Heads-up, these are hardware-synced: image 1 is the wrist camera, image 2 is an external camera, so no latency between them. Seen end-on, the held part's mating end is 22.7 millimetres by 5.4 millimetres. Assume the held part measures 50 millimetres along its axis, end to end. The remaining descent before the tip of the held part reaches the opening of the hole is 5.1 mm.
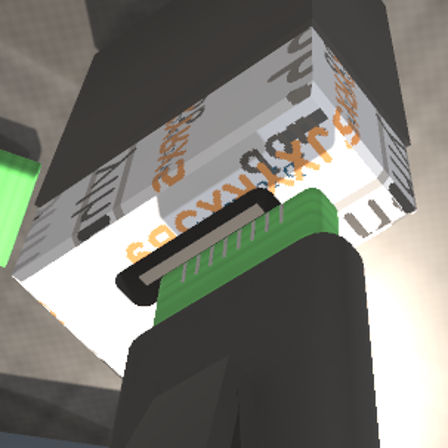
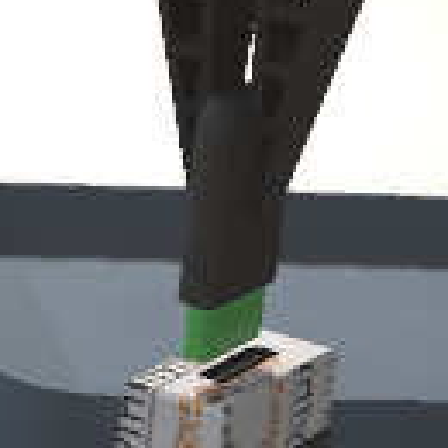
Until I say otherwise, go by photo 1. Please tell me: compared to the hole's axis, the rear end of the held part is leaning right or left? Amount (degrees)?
Right, 0.3°
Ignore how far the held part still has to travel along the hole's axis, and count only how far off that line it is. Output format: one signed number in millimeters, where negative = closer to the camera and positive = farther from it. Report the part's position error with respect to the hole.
-4.5
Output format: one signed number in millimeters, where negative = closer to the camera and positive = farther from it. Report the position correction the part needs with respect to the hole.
4.5
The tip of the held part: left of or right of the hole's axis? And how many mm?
Right, 5.5 mm
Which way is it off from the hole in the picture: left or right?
Right
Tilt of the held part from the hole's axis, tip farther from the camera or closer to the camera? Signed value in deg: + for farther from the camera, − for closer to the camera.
-0.7
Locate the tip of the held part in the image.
(247, 247)
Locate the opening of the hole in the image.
(200, 249)
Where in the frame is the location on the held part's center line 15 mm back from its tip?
(241, 334)
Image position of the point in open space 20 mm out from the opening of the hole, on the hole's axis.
(184, 361)
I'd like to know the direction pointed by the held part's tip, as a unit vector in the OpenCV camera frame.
[-0.01, -0.50, 0.86]
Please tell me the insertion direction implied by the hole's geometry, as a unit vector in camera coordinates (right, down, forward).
[-0.01, -0.49, 0.87]
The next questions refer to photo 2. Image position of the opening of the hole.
(238, 363)
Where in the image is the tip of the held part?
(221, 346)
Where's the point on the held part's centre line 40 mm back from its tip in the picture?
(243, 140)
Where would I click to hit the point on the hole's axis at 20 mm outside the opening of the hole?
(250, 263)
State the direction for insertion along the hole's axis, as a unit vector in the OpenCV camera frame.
[-0.11, 0.96, 0.27]
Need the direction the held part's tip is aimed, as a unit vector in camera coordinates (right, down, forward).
[-0.10, 0.96, 0.26]
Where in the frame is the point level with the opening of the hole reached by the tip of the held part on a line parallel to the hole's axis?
(218, 372)
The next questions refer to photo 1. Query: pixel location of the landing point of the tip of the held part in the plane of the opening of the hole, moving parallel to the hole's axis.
(249, 223)
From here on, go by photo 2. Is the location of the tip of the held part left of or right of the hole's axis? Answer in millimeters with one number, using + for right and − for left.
-3.6
